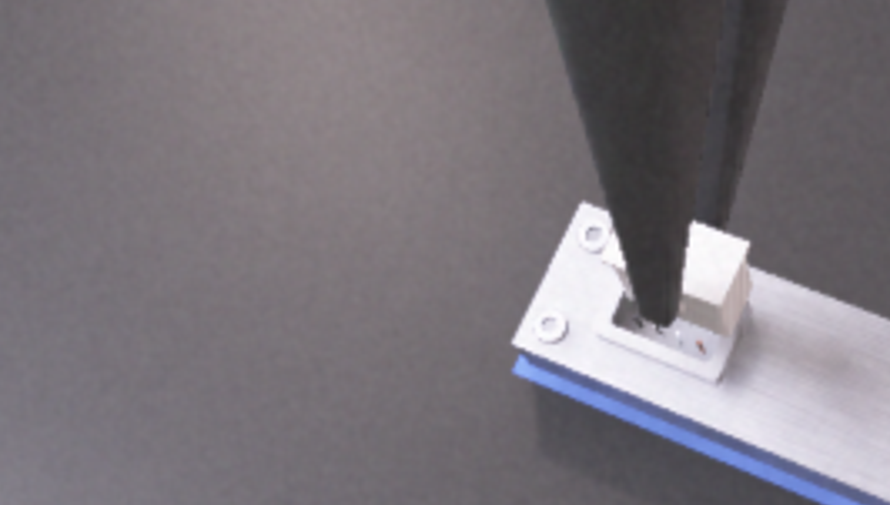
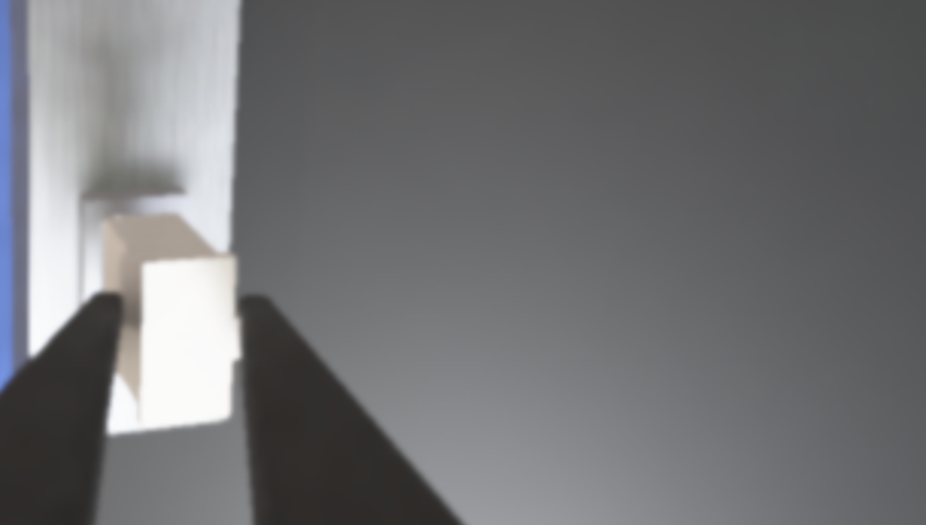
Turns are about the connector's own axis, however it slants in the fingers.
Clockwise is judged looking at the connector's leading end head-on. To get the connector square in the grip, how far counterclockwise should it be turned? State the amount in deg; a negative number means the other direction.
0
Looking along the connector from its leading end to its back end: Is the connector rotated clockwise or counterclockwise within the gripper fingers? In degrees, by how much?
0°
